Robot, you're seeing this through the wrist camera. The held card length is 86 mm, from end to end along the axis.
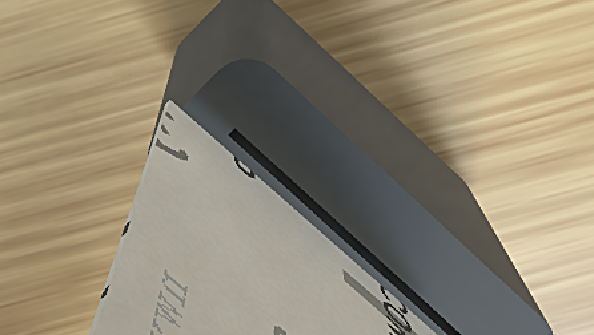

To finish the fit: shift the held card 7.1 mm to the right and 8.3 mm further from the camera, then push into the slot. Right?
Not yet. Swing the held card's back end 2° to the right, pivoting on its tip. Then make that move, and guide it straight in.
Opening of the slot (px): (364, 252)
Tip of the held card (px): (308, 224)
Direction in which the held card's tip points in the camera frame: [0.05, -0.24, 0.97]
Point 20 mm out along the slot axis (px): (382, 319)
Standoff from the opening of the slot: 5.1 mm
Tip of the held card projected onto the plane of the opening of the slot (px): (306, 210)
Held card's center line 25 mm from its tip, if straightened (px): (321, 310)
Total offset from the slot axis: 10.9 mm
